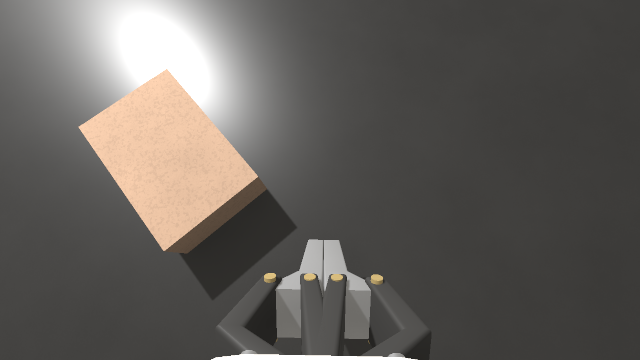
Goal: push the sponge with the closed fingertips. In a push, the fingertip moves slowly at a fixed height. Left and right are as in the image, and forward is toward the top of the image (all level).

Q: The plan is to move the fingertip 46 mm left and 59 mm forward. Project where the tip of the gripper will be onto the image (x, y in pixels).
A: [245, 155]

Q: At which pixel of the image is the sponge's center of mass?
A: [176, 159]

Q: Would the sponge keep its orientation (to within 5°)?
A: No

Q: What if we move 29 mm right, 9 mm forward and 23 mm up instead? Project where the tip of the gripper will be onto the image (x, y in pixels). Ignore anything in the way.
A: [386, 236]

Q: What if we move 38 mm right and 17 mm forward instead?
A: [392, 224]
